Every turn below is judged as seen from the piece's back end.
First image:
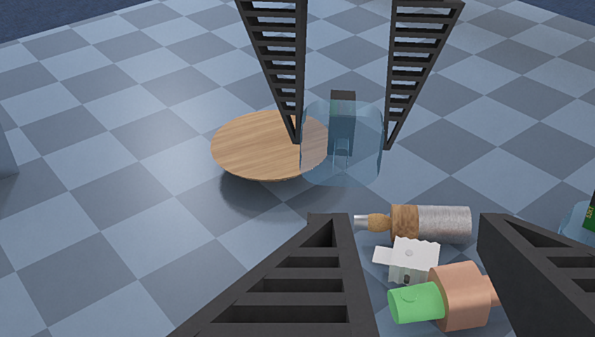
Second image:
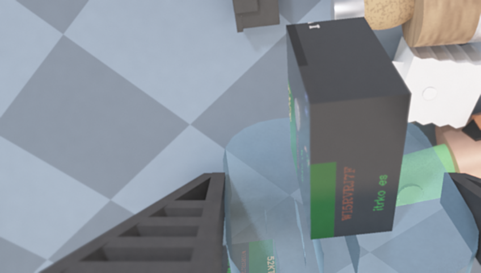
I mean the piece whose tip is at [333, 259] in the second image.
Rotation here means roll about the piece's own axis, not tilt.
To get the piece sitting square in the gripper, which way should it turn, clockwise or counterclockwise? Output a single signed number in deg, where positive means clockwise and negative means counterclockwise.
3
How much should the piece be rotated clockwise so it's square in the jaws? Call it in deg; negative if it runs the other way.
3
